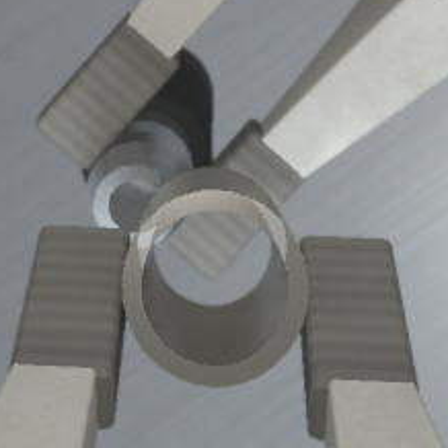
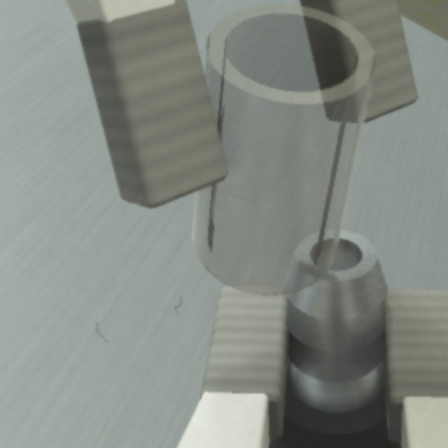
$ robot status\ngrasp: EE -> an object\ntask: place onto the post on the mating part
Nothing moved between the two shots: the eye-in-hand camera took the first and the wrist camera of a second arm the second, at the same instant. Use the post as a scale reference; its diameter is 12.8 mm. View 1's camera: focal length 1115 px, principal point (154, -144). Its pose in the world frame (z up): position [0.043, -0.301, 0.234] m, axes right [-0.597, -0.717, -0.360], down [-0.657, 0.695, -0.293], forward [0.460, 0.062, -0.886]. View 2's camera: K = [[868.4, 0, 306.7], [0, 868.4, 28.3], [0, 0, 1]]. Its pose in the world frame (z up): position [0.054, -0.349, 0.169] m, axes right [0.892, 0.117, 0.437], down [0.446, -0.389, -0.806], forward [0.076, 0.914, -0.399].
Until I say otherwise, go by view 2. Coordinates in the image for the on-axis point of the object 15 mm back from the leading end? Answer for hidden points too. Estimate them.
(279, 138)
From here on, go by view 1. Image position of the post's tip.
(135, 206)
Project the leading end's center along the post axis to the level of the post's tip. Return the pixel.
(212, 225)
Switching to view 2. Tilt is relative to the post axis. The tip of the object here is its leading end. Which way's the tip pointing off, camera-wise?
Away from the camera.
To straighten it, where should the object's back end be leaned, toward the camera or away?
It should be leaned away from the camera.
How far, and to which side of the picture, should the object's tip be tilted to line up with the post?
8° to the right
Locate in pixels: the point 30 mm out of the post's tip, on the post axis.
(337, 26)
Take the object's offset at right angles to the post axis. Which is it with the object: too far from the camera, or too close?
Too close to the camera, 3.9 mm.
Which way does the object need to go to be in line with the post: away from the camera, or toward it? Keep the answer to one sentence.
It needs to go away from the camera.
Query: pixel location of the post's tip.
(336, 254)
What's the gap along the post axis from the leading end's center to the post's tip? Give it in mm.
5.5 mm
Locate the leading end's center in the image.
(265, 238)
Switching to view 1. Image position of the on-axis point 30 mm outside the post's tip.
(112, 321)
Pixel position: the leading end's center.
(212, 243)
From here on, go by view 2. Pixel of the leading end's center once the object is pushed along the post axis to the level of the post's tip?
(266, 276)
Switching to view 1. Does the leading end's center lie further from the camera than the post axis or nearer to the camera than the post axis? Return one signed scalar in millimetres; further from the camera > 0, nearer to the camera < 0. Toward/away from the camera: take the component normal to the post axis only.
1.2
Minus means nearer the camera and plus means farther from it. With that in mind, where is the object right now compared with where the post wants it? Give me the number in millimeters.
+1.2 mm
